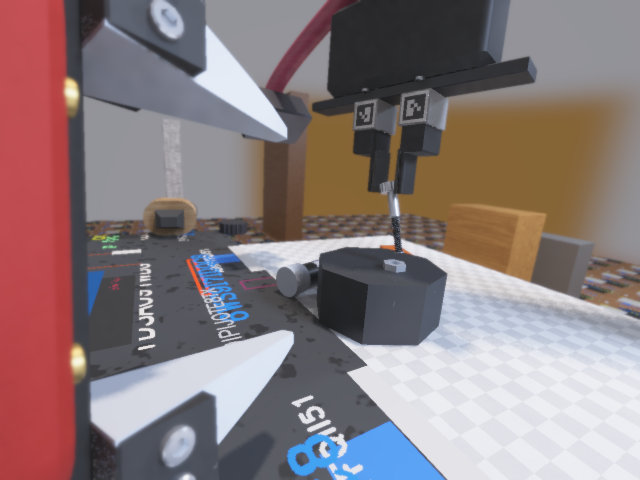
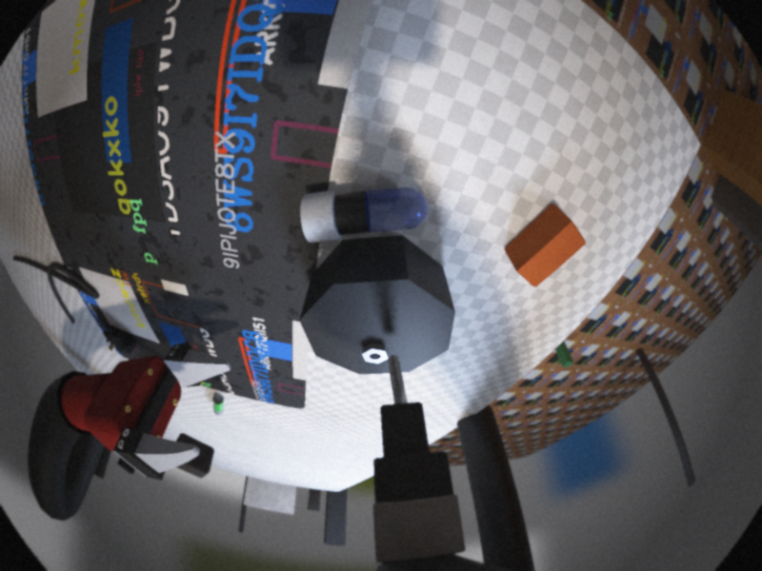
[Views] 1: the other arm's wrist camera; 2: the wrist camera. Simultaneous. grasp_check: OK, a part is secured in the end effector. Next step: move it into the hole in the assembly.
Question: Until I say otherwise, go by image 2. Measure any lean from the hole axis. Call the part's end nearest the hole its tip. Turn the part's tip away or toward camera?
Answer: toward

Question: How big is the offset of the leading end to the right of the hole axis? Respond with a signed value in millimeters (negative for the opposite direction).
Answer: 9.1

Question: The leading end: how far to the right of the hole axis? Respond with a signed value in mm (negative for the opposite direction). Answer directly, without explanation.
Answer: 9.1

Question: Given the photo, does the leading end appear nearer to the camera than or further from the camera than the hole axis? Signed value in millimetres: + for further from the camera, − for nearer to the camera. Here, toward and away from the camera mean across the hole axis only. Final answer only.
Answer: -3.1

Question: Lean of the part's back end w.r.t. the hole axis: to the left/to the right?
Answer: right

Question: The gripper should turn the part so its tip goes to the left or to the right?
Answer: So the tip goes to the right.
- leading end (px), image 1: (399, 252)
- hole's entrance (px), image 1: (394, 262)
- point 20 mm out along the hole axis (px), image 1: (398, 229)
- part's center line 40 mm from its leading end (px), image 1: (391, 187)
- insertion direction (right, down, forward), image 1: [-0.06, 0.97, 0.23]
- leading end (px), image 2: (393, 359)
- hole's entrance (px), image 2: (375, 356)
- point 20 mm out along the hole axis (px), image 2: (374, 391)
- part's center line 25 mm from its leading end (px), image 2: (399, 395)
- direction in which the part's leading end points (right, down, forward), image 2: [-0.07, -0.40, 0.91]
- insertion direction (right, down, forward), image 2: [0.00, -0.67, 0.74]
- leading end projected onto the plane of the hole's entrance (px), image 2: (392, 353)
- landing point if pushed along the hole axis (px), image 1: (398, 258)
